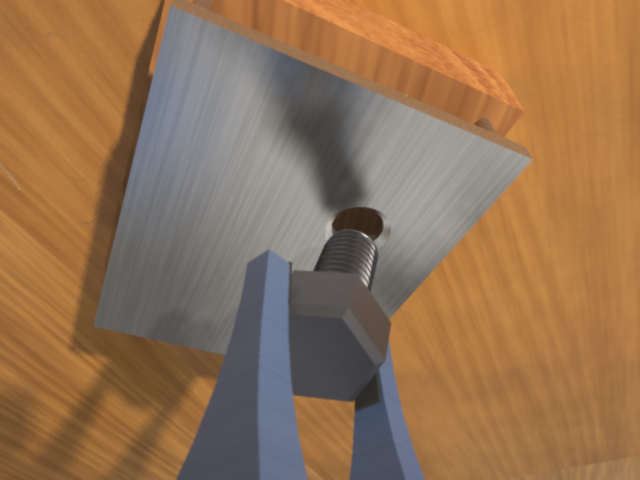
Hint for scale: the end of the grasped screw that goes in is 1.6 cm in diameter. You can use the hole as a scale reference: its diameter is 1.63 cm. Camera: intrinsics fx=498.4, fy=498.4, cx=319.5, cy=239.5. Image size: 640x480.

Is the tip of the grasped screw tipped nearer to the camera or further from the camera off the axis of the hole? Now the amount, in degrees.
further, 18°
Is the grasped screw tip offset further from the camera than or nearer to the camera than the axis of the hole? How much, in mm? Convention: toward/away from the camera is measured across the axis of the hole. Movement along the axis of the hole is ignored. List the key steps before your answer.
Tip at [351, 252], hole at [358, 231]
Gap along the axis ≈ 11.3 mm
Pushed straight in, it lands at [348, 226]
Its miss has a component of 7.0 px nearer to the camera
Scale that way ≈ 2.39 px/mm
Offset = 7.0 / 2.39 = 2.9 mm
Final answer: nearer, 2.9 mm
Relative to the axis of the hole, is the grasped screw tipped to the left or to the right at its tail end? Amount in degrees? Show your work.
Tip at [351, 252]
30 mm back along its center line: [330, 314]
If it were straight, that would be at [360, 341]
The difference has a component of 26.0 px to the left
At about 4.19 px/mm, that's 26.0 / 4.19 = 6.2 mm
Its tail end leans asin(6.2 / 30) = 12° that way, so its tip points to the right
Final answer: left, 12°
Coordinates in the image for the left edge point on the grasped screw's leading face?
[326, 253]
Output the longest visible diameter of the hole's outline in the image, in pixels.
53 px
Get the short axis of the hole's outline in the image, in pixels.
38 px
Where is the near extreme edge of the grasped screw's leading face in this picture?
[350, 230]
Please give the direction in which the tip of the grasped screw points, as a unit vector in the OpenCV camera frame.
[0.22, -0.46, 0.86]
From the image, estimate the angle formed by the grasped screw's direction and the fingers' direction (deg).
21°
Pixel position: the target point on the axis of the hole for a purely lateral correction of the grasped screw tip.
[361, 258]
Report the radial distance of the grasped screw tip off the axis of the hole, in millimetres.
4.0 mm
